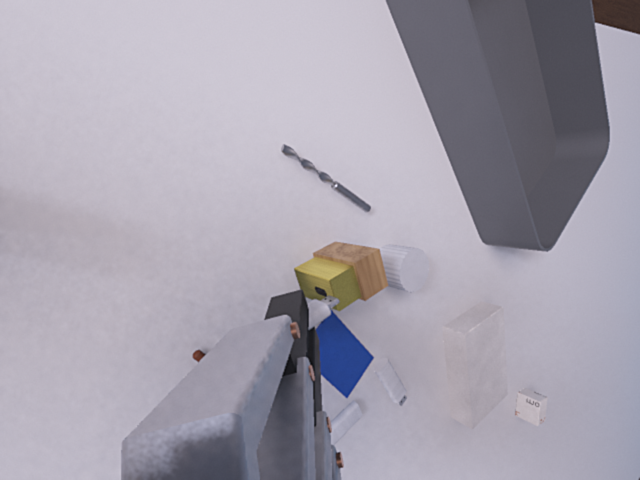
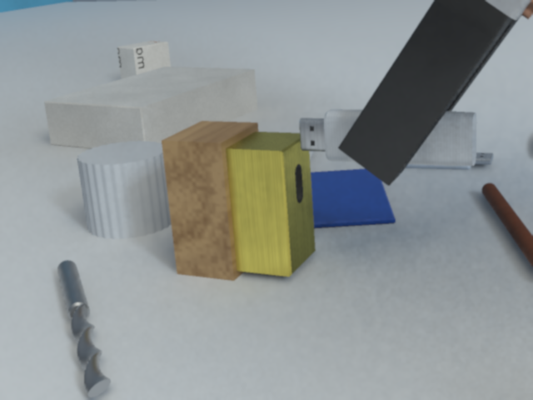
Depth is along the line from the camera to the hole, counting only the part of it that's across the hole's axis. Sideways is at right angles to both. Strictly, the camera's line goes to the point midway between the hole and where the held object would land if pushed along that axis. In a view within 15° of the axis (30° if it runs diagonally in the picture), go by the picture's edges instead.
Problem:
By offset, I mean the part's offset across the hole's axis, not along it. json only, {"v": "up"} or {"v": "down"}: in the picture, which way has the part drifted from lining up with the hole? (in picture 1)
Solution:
{"v": "down"}

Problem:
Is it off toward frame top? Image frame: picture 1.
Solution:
No

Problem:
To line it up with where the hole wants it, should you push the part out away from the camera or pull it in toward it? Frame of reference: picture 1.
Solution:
Push out
